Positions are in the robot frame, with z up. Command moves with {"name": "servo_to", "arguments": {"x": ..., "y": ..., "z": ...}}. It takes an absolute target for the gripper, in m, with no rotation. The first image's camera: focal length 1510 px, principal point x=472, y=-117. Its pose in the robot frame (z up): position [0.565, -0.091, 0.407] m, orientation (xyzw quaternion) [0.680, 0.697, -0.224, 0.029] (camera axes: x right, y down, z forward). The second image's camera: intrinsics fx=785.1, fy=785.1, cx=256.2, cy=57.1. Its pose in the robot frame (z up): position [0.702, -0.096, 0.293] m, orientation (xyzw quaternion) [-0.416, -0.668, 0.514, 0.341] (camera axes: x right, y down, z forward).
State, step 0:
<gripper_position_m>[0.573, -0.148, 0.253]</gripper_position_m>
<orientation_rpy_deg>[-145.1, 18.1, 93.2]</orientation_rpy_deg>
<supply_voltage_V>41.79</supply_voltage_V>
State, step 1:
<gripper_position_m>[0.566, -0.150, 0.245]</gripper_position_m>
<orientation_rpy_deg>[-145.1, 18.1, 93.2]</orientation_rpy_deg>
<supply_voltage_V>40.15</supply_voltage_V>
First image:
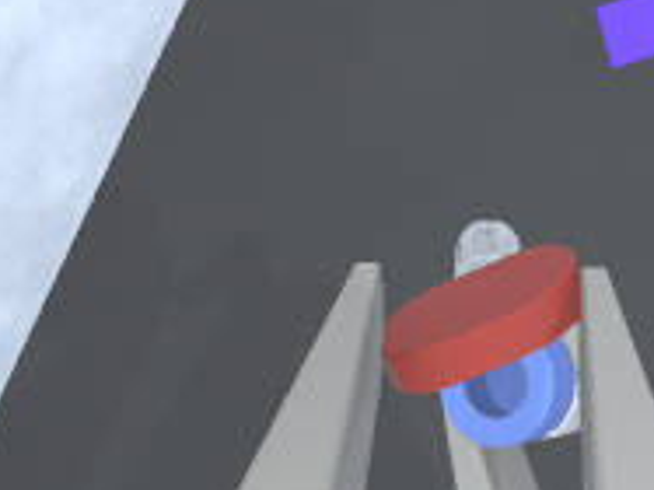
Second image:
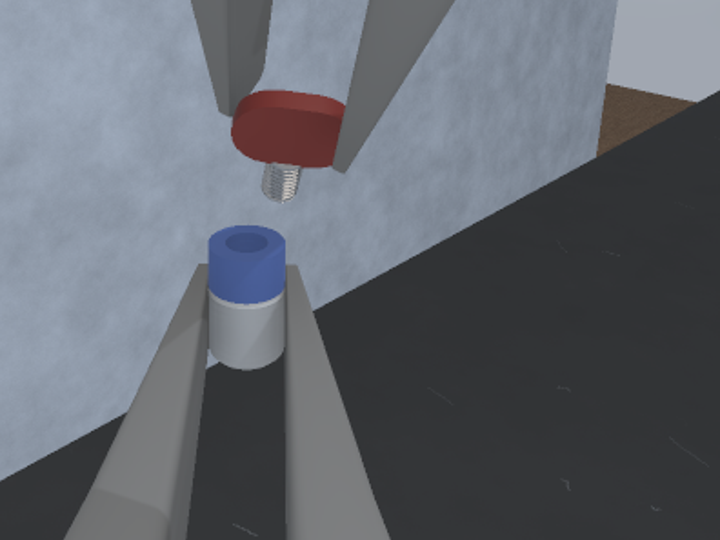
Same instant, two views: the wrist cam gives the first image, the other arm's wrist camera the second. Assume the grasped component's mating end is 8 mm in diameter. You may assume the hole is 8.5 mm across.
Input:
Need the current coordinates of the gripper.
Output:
[0.566, -0.150, 0.245]

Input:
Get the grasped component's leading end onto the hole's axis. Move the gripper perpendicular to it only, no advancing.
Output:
{"name": "servo_to", "arguments": {"x": 0.582, "y": -0.150, "z": 0.245}}

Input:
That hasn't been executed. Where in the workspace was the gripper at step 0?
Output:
[0.573, -0.148, 0.253]
